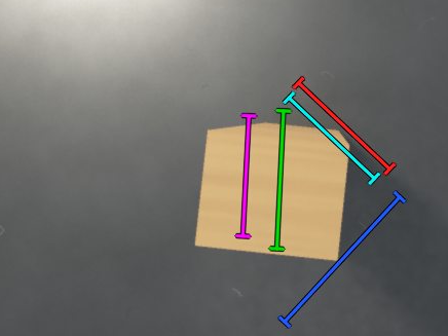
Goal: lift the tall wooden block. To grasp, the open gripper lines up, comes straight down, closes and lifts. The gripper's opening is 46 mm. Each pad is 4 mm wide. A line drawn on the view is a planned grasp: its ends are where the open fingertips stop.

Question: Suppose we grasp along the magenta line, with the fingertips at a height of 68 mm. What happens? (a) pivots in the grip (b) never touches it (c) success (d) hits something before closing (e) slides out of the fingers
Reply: c
